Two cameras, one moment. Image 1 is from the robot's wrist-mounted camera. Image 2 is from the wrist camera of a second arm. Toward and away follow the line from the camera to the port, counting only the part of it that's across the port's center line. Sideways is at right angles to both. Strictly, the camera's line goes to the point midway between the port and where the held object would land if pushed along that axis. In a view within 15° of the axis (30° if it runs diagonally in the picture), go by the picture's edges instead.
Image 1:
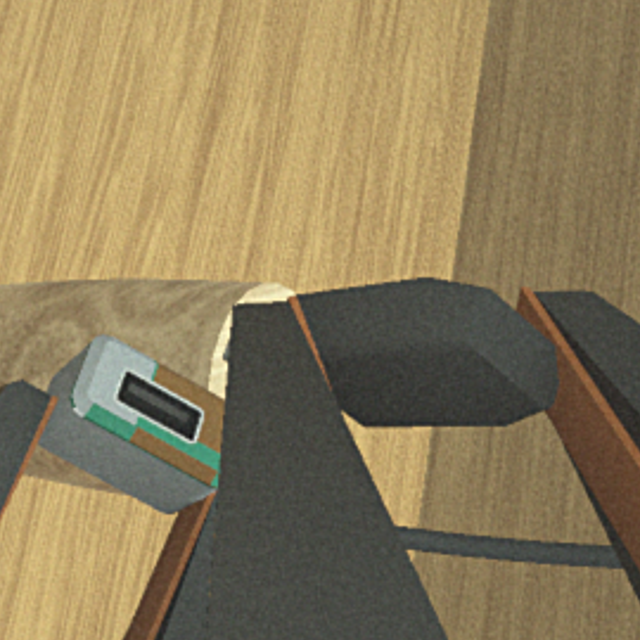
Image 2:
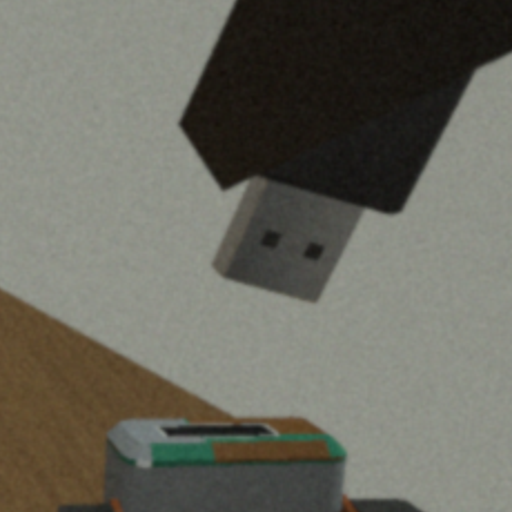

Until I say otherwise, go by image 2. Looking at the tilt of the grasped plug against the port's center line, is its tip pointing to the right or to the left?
Left
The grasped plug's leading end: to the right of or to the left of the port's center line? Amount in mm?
4.0 mm right
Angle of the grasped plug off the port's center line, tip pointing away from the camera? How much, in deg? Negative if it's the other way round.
5
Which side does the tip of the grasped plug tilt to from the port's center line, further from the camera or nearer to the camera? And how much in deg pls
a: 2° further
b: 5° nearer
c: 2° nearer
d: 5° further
d
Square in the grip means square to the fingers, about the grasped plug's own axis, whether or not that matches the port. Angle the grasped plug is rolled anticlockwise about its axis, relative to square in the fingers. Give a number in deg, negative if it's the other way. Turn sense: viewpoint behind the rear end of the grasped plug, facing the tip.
-30
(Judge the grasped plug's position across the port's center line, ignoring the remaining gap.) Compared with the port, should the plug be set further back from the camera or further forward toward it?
Further forward
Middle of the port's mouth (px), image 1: (159, 405)
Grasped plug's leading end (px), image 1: (257, 367)
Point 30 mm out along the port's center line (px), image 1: (278, 319)
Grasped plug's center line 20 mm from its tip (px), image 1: (381, 358)
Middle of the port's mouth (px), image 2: (216, 431)
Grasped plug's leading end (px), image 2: (263, 285)
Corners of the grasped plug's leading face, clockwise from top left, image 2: (209, 265), (302, 291), (317, 304), (221, 278)
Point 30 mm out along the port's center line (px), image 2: (234, 172)
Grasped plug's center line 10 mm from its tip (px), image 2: (302, 203)
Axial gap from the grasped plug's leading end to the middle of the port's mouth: 17.0 mm
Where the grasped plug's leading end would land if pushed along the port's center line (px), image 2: (251, 426)
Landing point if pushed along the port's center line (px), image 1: (192, 411)
